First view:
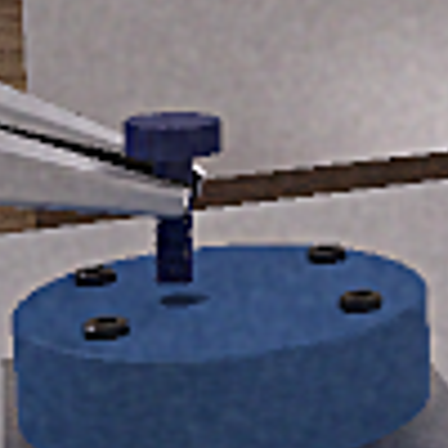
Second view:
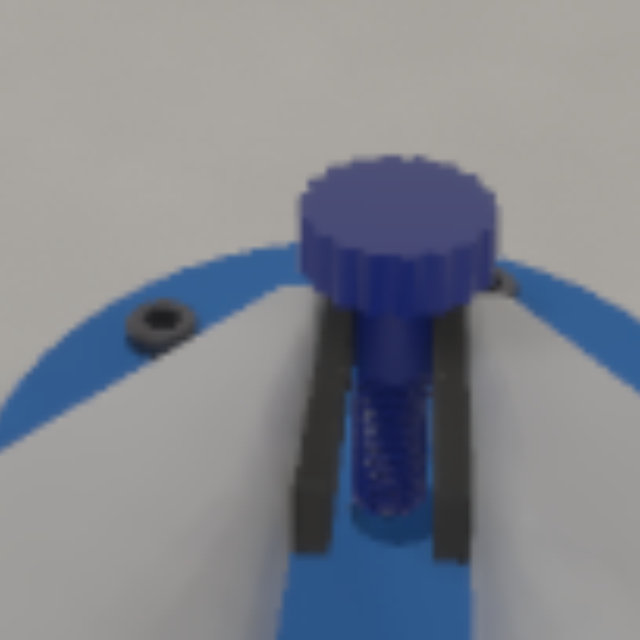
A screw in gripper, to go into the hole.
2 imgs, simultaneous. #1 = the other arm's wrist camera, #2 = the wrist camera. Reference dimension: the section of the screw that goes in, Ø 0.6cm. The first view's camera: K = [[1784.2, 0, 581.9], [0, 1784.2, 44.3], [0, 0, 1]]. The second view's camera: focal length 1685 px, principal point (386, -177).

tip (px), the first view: (174, 280)
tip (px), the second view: (388, 492)
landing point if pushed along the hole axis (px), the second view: (387, 522)

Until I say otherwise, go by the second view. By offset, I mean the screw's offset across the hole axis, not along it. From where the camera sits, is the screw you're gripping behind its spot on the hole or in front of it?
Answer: In front
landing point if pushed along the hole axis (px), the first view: (175, 298)
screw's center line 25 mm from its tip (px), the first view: (172, 120)
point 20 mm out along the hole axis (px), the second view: (407, 292)
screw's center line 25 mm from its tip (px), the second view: (398, 204)
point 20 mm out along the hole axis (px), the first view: (176, 172)
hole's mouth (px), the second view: (397, 509)
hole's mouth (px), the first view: (183, 299)

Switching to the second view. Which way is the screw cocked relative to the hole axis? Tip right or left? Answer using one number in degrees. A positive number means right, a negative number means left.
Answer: 0.2
